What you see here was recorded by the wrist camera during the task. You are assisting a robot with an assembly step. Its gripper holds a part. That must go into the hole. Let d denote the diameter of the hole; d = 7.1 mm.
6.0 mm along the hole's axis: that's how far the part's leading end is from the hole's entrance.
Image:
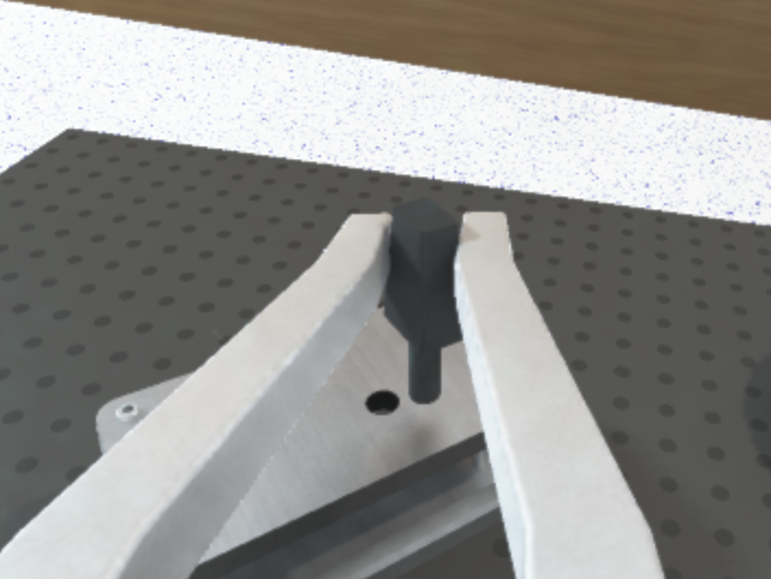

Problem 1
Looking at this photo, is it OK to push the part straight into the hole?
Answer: Not yet. Tilt the part's rear end 2° right and 5° towards the camera, pivoting on its bottom. Move the part 8.5 mm left and 4.3 mm away from the camera. Then slide it straight in.

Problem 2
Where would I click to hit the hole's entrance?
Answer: (382, 402)

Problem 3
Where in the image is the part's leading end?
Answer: (424, 394)

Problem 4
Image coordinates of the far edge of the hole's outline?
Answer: (383, 390)

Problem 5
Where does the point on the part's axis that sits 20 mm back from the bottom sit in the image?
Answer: (424, 307)

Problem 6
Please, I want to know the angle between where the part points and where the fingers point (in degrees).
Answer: 87

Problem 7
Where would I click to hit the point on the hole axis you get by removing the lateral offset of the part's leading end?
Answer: (383, 379)

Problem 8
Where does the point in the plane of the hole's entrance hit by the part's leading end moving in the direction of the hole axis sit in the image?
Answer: (423, 417)

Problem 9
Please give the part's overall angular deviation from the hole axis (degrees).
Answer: 5
